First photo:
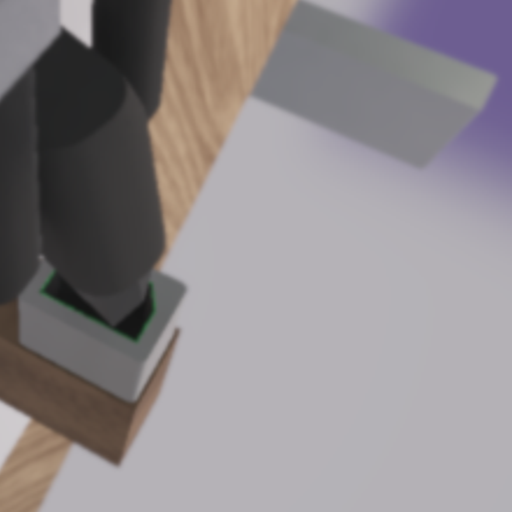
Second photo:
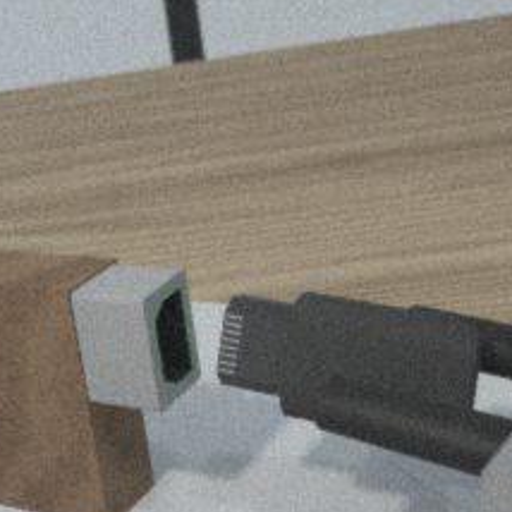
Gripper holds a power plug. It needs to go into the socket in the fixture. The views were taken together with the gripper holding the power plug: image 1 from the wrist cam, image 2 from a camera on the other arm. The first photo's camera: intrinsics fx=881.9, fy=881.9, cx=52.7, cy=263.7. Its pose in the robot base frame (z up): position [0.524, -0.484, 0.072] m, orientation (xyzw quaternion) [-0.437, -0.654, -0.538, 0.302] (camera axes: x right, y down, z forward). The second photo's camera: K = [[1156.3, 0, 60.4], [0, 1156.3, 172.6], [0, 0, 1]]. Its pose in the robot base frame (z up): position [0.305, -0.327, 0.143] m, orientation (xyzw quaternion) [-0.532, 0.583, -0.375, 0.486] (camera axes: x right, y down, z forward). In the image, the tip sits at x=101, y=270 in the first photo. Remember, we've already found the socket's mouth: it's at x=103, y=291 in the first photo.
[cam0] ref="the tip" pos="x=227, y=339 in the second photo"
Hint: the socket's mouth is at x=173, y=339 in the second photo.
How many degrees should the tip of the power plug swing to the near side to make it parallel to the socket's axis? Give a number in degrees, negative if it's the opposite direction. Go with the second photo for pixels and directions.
-12
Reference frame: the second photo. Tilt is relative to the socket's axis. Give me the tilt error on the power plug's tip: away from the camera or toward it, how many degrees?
Toward the camera, 12°
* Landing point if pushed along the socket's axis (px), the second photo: x=179, y=334
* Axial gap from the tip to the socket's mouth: 11.7 mm
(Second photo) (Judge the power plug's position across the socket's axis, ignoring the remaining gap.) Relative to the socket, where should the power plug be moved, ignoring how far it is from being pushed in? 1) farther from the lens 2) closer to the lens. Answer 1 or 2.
2
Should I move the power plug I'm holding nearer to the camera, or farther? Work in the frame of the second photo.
I should move it nearer.
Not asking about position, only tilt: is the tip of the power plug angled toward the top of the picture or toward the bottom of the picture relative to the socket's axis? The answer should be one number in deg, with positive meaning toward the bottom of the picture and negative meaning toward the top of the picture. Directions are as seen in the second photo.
-5
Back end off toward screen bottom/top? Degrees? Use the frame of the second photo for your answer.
Toward screen bottom, 5°
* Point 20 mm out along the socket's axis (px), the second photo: x=257, y=349
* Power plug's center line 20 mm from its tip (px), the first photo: x=82, y=207
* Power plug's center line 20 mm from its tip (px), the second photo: x=322, y=358
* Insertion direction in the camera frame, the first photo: [-0.03, 0.52, 0.85]
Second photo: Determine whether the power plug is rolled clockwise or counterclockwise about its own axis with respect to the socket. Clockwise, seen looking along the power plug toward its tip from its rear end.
Clockwise
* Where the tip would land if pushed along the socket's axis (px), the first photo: x=96, y=303
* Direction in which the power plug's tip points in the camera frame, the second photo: [-0.90, -0.13, 0.42]
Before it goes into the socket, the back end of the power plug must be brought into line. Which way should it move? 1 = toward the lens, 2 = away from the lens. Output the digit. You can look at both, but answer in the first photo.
2
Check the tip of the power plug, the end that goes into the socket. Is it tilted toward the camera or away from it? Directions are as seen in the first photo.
Away from it
